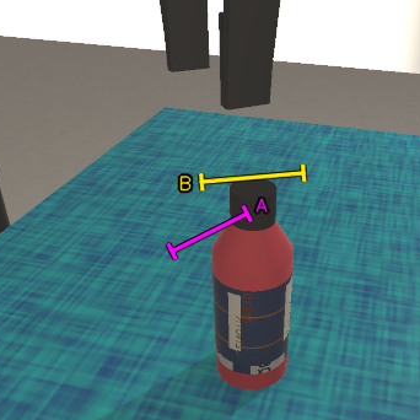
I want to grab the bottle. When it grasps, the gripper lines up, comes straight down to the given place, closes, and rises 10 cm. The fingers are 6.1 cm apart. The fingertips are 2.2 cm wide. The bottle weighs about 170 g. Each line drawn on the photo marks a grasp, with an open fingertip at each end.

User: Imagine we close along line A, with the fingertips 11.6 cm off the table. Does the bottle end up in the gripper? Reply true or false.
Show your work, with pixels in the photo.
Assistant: Open fingertips: [171, 251] and [247, 213]
Way in: a finger hits the bottle at [262, 180].
Answer: false
